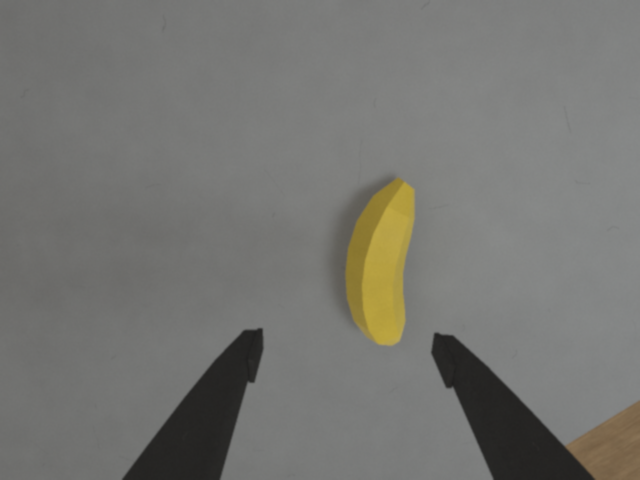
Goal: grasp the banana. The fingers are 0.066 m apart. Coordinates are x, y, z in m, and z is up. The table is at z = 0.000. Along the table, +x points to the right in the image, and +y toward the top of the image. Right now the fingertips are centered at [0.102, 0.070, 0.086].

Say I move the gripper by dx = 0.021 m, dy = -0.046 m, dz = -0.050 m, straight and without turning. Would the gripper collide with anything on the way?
No

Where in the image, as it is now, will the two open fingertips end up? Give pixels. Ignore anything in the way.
[319, 353] and [435, 356]

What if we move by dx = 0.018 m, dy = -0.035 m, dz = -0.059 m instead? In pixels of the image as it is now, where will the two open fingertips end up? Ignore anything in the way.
[314, 327] and [427, 330]
